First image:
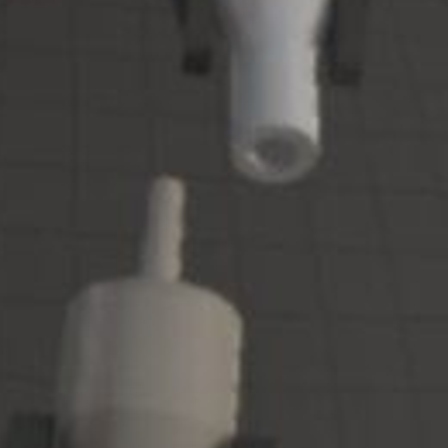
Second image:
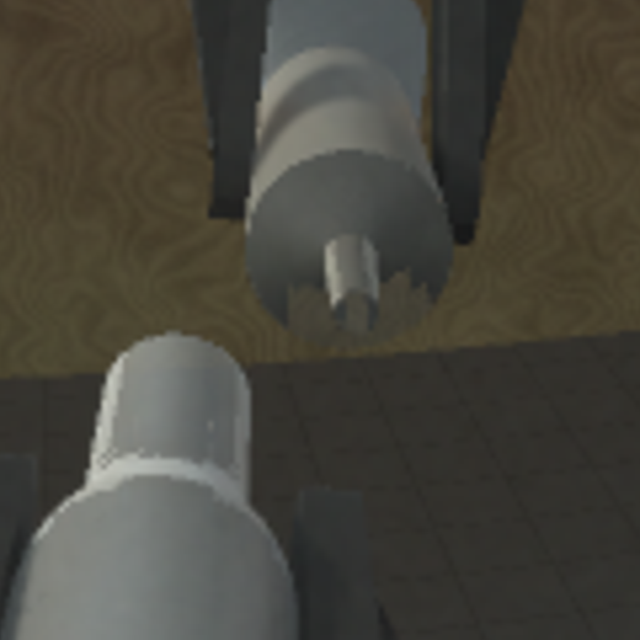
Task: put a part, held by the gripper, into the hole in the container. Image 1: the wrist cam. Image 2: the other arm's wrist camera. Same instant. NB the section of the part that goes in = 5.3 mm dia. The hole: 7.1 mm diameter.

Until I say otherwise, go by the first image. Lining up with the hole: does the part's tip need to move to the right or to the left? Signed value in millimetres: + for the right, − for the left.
15

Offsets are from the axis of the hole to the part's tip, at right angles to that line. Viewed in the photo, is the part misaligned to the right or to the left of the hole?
Left

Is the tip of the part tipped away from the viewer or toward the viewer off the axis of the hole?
Toward

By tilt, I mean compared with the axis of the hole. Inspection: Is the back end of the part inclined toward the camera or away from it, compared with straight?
The back end is inclined 6° away from the camera.

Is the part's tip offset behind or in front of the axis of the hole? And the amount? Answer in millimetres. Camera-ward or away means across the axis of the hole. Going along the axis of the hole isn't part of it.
In front, 6 mm

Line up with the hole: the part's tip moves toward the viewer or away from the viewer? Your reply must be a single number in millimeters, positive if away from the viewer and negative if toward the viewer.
6

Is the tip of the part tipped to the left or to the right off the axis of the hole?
Right

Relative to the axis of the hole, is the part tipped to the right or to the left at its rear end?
Left

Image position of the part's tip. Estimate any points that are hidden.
(167, 186)

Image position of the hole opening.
(275, 154)

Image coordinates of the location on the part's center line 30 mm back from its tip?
(147, 388)

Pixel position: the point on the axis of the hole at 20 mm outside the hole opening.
(276, 264)

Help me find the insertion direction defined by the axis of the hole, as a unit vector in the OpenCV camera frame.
[0.05, -0.66, 0.75]

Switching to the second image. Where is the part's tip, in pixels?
(356, 311)

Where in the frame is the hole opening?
(177, 399)

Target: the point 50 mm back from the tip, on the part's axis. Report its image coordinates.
(340, 182)

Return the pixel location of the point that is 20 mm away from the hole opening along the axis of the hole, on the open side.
(187, 306)

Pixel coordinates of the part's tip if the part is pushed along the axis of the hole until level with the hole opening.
(362, 368)

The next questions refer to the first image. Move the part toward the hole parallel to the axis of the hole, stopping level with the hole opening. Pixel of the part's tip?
(171, 123)
